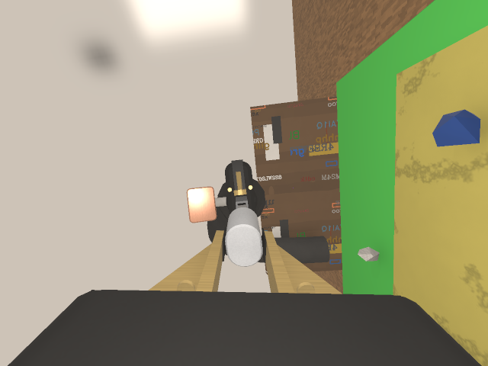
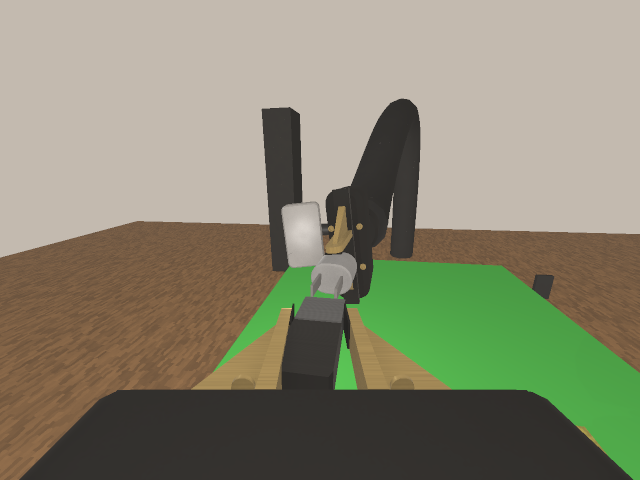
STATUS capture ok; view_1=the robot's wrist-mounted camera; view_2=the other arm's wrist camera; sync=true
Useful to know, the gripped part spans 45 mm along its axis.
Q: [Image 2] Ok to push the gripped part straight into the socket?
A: Not yet. Swing the gripped part's back end 4 degrees to the left and 3 degrees further from the camera, pivoting on its tip. Move the gripped part 3 mm to the right and 2 mm nearer to the camera. Then slide it straight in.

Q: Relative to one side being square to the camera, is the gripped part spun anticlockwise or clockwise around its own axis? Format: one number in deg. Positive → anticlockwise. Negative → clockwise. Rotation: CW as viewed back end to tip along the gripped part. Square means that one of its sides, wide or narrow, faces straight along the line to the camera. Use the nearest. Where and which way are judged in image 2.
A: -25

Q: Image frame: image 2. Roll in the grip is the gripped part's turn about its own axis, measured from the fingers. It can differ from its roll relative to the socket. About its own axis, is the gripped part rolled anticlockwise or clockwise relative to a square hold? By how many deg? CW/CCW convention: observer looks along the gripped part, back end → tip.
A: Anticlockwise, 8 degrees
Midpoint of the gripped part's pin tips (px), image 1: (243, 214)
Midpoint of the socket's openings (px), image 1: (242, 211)
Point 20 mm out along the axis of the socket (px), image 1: (243, 219)
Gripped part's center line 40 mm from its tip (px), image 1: (243, 241)
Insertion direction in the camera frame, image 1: [-0.01, -0.15, 0.99]
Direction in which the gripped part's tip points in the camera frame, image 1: [0.01, -0.24, 0.97]
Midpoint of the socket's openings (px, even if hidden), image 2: (325, 308)
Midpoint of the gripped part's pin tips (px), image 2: (323, 293)
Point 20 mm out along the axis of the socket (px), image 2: (330, 290)
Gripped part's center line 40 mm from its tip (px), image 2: (337, 267)
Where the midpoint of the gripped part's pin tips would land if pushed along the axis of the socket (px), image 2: (317, 308)
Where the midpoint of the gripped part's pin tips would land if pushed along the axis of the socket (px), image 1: (242, 207)

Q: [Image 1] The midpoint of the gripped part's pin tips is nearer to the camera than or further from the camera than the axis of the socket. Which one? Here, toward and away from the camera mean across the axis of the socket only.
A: Nearer

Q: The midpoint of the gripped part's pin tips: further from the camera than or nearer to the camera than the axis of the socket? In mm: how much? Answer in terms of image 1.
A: Nearer, 3 mm
